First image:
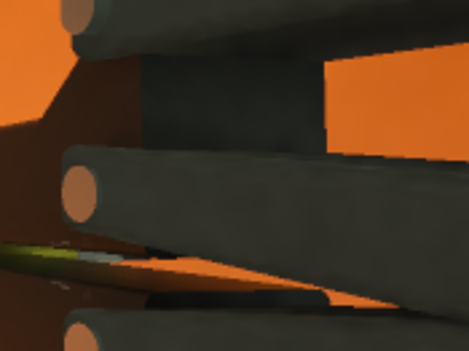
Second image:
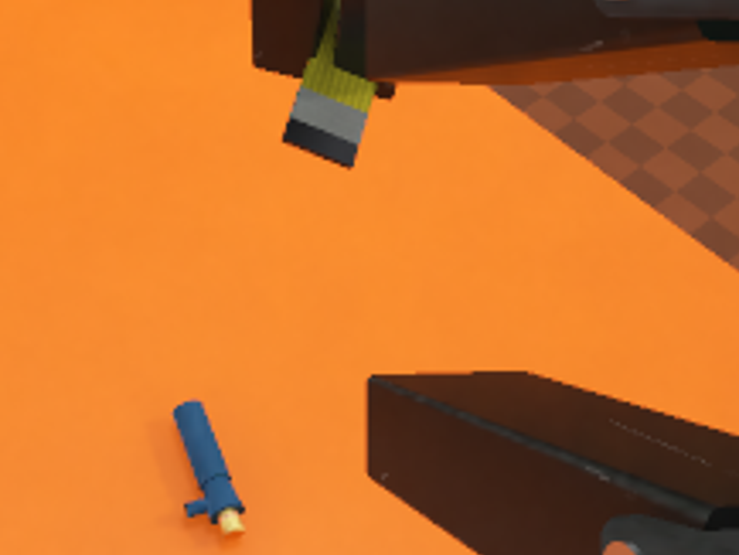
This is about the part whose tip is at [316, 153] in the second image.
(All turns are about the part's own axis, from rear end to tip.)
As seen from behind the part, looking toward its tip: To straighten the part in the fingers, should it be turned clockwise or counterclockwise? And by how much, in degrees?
clockwise, 14 degrees

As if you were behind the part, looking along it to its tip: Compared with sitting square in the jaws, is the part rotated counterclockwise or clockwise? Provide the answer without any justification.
counterclockwise

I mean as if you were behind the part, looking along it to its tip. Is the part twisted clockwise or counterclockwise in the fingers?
counterclockwise

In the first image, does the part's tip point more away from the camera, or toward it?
away
